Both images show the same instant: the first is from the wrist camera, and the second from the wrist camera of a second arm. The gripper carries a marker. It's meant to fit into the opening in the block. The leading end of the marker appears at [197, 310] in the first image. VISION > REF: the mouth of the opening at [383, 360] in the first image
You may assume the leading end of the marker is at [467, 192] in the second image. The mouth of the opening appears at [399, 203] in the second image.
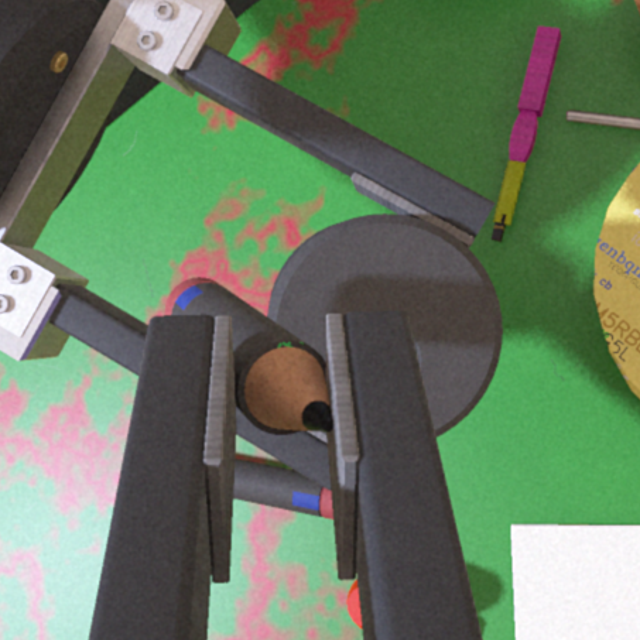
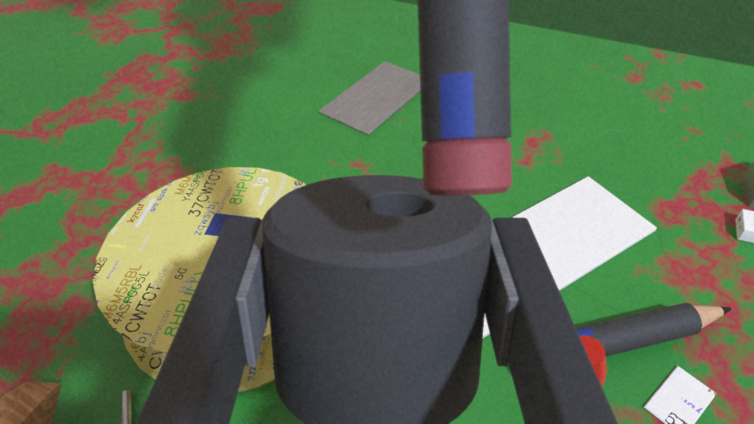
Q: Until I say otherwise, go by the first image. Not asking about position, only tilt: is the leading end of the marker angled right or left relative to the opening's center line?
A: Left

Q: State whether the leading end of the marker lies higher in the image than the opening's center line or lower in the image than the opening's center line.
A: Higher

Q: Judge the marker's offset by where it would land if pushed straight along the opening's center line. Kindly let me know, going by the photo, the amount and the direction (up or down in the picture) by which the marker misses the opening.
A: Up, 12 mm

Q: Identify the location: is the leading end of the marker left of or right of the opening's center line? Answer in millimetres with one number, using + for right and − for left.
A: -40

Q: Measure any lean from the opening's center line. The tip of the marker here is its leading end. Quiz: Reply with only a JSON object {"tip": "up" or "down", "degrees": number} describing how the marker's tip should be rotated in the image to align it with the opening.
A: {"tip": "down", "degrees": 6}
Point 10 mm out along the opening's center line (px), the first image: [388, 365]
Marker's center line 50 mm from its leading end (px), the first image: [258, 363]
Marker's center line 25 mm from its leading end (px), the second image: [463, 33]
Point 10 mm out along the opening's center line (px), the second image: [400, 163]
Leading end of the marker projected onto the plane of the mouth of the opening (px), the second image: [461, 287]
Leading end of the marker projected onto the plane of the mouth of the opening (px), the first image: [204, 305]

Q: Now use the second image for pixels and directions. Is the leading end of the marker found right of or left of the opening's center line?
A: Right

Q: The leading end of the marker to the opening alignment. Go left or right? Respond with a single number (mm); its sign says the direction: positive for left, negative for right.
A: 13
